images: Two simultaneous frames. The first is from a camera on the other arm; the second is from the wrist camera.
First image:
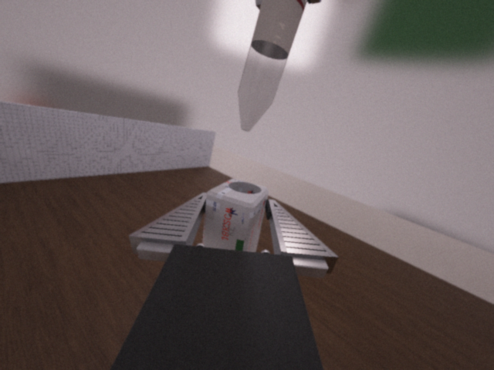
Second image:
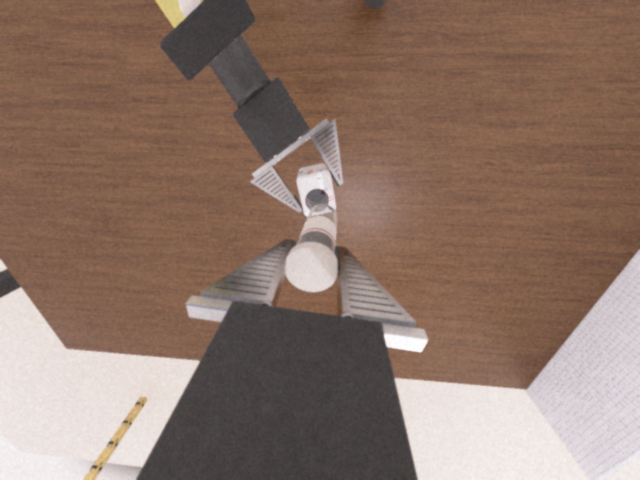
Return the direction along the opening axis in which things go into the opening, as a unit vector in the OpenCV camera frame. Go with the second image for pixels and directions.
[-0.01, -0.44, 0.90]
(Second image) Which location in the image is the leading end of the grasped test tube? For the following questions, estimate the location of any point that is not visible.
(324, 208)
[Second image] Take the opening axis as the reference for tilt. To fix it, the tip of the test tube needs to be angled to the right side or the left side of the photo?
It needs to be angled to the left side.
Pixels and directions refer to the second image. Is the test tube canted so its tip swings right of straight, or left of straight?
Right
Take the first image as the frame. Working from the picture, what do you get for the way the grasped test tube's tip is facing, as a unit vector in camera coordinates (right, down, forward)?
[-0.29, 0.88, 0.37]
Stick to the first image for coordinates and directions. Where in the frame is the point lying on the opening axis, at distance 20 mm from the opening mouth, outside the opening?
(248, 164)
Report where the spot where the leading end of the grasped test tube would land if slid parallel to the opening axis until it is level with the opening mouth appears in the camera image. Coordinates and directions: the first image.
(236, 186)
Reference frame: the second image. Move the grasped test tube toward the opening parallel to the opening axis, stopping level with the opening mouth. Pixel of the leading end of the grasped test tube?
(322, 197)
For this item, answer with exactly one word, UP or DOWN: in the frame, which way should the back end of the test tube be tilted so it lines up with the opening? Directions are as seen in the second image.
UP
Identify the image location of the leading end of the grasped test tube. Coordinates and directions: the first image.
(245, 130)
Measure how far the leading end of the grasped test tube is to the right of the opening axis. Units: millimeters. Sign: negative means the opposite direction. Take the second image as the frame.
5.7
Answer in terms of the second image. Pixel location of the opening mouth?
(317, 200)
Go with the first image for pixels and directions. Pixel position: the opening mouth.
(245, 187)
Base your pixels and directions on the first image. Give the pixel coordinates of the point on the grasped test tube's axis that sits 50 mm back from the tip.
(268, 53)
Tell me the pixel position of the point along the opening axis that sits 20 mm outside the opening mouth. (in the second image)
(317, 205)
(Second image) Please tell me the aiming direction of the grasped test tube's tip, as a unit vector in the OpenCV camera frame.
[0.14, -0.48, 0.87]
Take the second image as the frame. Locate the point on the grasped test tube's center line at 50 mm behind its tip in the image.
(319, 230)
